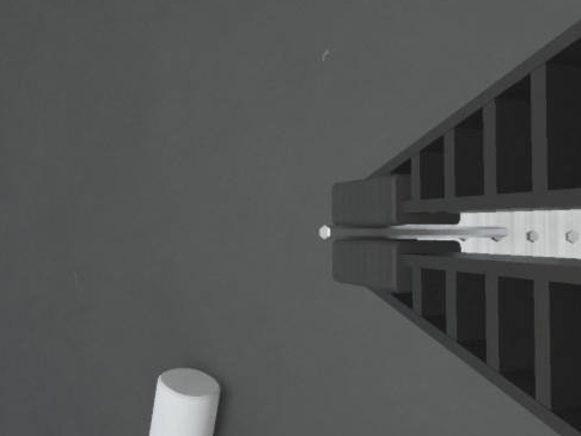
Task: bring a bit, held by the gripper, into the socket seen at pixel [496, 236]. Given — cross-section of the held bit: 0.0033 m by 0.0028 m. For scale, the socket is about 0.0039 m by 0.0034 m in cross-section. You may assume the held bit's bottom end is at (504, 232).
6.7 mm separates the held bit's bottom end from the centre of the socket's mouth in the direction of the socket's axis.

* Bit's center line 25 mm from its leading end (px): (457, 232)
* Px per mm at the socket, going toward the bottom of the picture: 3.1
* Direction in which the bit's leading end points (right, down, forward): [0.83, 0.01, 0.56]
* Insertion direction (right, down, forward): [0.72, 0.01, 0.70]
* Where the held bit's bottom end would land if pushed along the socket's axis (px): (511, 231)
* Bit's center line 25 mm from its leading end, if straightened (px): (473, 233)
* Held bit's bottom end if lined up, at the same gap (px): (488, 236)
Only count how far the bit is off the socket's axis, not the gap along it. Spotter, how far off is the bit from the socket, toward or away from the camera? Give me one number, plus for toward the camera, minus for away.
+4 mm
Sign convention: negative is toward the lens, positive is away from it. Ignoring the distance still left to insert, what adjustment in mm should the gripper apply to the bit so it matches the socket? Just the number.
4
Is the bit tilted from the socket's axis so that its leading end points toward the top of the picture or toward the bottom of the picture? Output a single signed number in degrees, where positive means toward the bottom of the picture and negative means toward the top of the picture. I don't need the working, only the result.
+1
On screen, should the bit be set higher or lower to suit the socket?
lower
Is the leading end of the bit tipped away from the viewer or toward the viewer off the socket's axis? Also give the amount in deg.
10 degrees toward
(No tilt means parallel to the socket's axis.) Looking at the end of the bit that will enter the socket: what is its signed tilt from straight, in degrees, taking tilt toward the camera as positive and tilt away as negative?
10°
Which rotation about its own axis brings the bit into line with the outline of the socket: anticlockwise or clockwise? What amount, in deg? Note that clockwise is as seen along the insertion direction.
0 degrees
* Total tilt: 10 degrees
